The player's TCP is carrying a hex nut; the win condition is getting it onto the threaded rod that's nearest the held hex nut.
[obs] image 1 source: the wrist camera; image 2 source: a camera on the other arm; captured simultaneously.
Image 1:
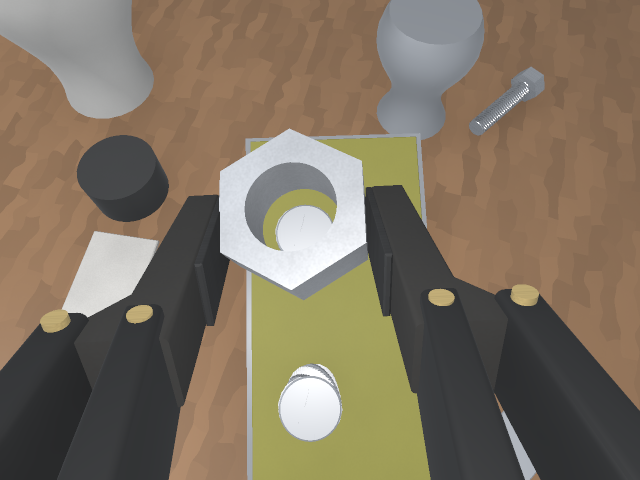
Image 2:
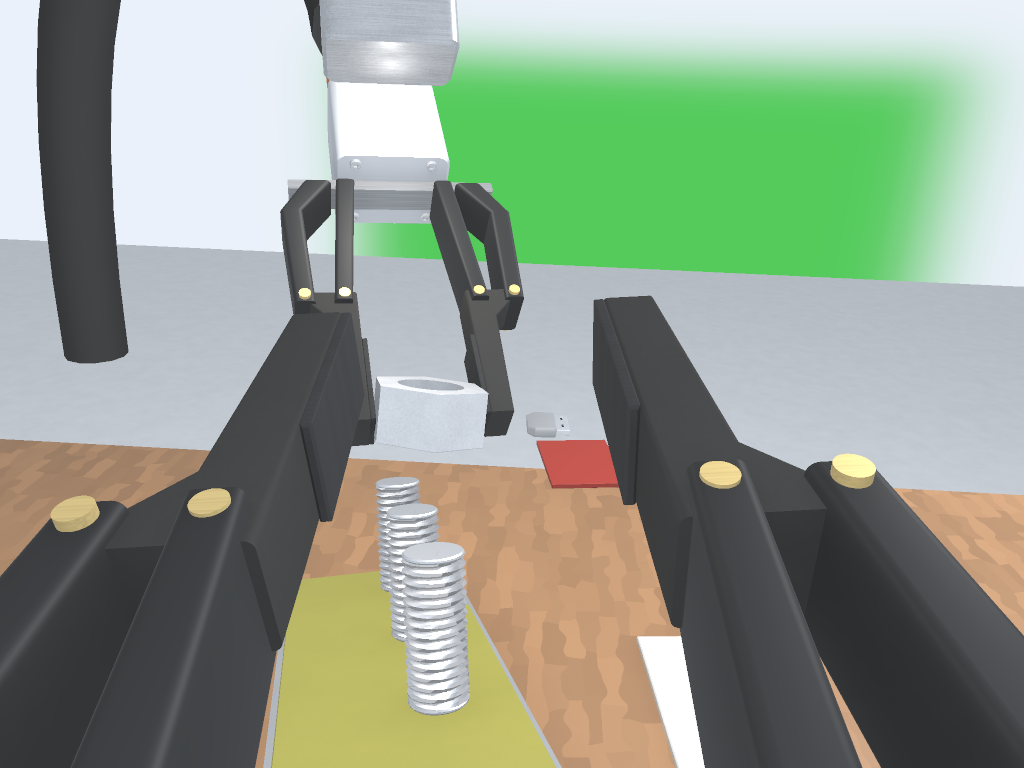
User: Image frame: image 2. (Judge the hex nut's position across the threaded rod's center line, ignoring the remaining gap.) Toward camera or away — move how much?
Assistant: 6.0 mm toward the camera.
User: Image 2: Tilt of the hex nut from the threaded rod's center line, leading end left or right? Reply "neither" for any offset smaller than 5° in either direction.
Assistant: Left
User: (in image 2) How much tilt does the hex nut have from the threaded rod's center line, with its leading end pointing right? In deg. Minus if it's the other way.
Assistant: -7
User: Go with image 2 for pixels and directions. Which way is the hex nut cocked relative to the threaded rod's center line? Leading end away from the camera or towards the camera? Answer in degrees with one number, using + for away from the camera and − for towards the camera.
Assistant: 4
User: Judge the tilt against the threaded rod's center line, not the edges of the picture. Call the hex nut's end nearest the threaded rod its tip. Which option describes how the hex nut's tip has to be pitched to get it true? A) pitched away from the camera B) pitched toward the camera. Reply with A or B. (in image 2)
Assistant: B
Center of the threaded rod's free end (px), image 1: [305, 233]
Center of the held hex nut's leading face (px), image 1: [302, 227]
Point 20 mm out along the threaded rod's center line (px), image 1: [303, 222]
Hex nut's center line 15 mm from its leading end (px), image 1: [293, 212]
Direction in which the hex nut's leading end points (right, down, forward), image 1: [0.12, 0.25, 0.96]
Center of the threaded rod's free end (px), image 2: [433, 550]
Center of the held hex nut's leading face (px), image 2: [426, 439]
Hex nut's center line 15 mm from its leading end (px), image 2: [429, 399]
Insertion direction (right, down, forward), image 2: [0.03, 1.00, 0.08]
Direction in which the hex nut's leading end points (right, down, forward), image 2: [-0.11, 0.99, 0.13]
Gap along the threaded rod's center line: 40.7 mm
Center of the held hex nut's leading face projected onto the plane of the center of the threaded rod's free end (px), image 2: [430, 546]
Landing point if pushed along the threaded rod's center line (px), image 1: [306, 248]
